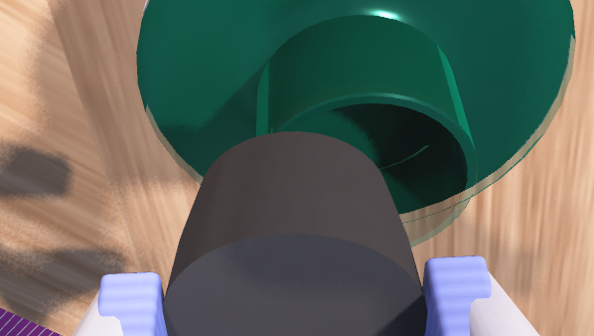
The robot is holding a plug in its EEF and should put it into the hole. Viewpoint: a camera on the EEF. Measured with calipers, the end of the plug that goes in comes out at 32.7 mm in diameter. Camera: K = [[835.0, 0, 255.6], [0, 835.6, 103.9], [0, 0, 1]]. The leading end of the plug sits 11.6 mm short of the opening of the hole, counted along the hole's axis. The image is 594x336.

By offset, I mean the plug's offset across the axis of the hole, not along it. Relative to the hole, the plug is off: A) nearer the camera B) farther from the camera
A

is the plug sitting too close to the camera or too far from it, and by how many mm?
too close to the camera, 7.7 mm

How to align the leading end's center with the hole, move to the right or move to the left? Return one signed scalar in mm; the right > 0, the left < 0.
11.7

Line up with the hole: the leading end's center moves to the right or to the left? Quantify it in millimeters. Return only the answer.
11.7 mm right

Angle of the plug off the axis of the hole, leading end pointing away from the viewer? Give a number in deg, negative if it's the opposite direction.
-0.8

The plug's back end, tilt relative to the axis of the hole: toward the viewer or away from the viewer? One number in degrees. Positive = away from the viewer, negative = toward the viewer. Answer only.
0.8
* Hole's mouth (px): (365, 182)
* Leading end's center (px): (293, 203)
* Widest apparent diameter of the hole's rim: 202 px
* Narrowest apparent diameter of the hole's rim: 146 px
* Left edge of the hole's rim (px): (266, 189)
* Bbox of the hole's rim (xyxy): [265, 103, 467, 251]
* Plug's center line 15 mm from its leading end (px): (293, 281)
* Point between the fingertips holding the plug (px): (293, 301)
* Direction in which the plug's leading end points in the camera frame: [0.03, -0.62, 0.78]
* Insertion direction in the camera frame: [0.02, -0.61, 0.79]
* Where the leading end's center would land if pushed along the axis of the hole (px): (291, 153)
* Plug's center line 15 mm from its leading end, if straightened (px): (295, 280)
